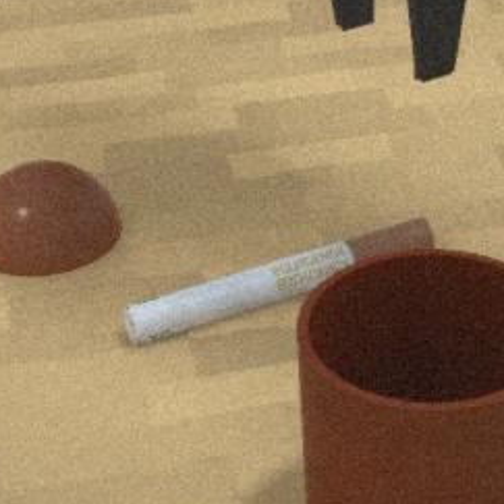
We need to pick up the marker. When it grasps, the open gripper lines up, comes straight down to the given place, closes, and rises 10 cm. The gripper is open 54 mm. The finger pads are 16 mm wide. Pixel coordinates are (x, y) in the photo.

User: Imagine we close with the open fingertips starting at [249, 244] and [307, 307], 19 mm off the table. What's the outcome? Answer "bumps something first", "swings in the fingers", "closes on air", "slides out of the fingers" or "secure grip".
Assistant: closes on air
